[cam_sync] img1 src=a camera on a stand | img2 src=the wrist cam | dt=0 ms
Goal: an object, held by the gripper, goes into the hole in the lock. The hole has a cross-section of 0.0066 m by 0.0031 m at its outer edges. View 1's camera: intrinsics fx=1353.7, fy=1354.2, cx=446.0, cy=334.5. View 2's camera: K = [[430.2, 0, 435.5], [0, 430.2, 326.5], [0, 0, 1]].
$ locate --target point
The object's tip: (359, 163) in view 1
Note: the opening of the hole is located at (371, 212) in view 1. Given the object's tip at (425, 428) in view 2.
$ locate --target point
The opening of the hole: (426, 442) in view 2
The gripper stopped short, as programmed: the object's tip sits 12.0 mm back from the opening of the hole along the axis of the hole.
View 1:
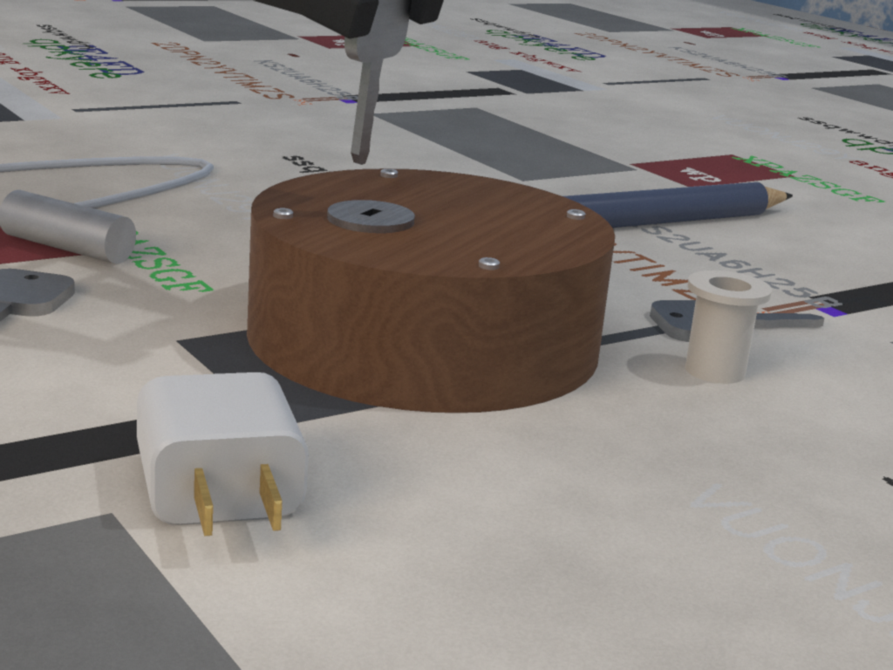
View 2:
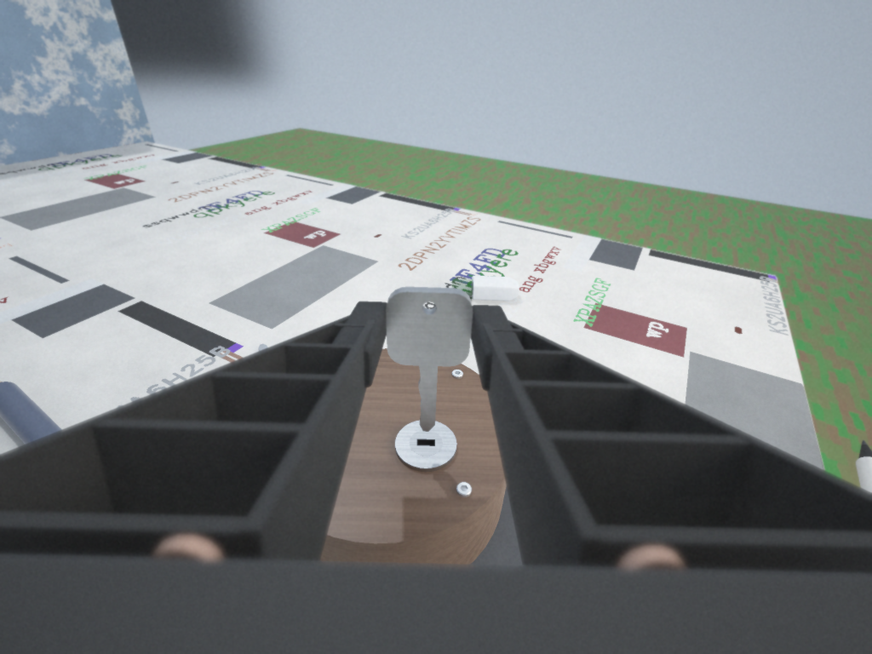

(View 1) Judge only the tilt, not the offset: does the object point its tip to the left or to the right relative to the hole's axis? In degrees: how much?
left, 4 deg
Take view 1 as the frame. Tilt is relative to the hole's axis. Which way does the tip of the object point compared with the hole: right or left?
Left
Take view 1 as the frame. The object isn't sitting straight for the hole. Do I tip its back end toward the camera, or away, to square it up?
Away
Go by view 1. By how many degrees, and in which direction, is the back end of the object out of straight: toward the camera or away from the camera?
2°, toward the camera
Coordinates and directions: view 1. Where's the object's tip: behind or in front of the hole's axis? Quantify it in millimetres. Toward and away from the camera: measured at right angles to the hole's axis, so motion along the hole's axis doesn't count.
behind, 2.4 mm
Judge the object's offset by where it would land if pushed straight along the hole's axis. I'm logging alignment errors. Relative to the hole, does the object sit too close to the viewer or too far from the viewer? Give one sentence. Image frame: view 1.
It sits too far from the viewer.
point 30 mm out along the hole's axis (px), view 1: (379, 95)
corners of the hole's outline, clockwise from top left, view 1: (359, 214), (372, 208), (383, 210), (369, 216)
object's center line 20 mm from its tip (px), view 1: (369, 85)
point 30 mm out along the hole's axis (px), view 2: (428, 379)
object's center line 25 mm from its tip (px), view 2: (427, 367)
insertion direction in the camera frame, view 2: [-0.03, 0.83, 0.56]
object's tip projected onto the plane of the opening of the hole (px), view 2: (425, 452)
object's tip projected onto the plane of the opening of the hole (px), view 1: (356, 208)
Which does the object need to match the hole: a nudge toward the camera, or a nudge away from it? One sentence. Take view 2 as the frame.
It needs a nudge away from the camera.
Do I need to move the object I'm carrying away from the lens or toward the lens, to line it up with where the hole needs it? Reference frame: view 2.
I need to move it away from the lens.
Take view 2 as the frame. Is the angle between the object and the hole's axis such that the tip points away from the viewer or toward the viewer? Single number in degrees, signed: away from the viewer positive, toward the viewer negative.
-5
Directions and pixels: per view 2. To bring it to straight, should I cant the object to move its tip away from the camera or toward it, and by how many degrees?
Tip away from the camera, 5°
